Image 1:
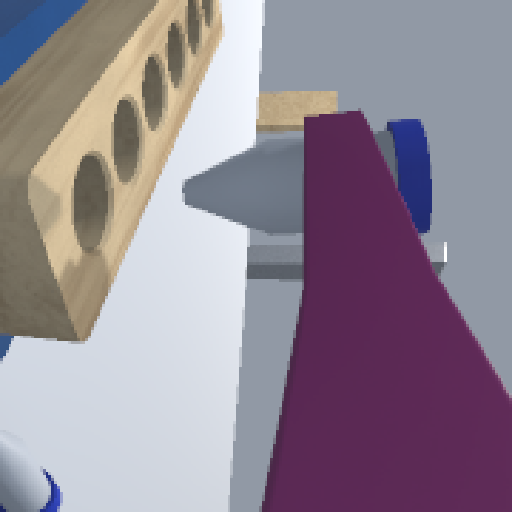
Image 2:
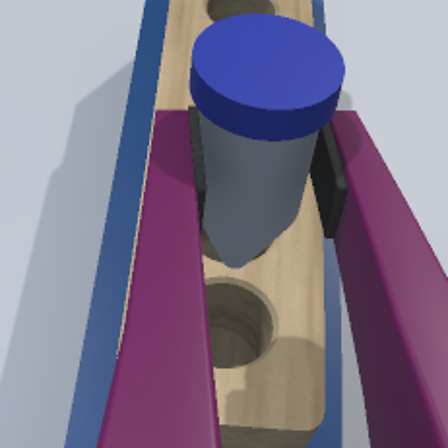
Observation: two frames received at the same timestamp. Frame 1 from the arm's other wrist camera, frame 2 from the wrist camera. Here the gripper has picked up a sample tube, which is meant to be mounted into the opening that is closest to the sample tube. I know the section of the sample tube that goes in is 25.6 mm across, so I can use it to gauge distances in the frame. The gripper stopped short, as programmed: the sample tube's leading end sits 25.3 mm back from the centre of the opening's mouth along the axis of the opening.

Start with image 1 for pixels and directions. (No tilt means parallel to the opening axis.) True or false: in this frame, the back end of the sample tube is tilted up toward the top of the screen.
True
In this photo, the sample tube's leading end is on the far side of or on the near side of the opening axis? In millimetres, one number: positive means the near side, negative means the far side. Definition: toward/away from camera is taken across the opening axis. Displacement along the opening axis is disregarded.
-3
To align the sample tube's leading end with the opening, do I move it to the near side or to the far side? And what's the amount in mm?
3 mm to the near side
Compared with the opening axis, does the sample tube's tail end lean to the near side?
no
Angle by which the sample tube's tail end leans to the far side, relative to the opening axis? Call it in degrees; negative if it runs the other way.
4
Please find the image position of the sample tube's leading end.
(185, 192)
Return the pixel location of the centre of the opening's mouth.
(94, 203)
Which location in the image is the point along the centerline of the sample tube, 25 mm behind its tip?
(276, 187)
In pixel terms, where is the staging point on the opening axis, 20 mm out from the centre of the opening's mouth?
(162, 204)
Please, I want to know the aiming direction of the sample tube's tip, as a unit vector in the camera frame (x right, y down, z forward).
[-0.99, 0.08, 0.13]
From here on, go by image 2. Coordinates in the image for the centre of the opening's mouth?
(224, 322)
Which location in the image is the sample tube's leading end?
(234, 258)
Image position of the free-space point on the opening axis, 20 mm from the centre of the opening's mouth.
(234, 285)
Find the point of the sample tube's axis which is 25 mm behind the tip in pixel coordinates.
(246, 192)
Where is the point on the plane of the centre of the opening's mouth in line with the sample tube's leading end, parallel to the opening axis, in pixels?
(223, 307)
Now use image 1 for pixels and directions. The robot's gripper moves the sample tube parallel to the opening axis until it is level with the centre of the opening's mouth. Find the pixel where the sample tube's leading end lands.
(99, 191)
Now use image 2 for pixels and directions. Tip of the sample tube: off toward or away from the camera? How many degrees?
Toward, 5°
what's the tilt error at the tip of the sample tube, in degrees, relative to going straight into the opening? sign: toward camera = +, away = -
+5°
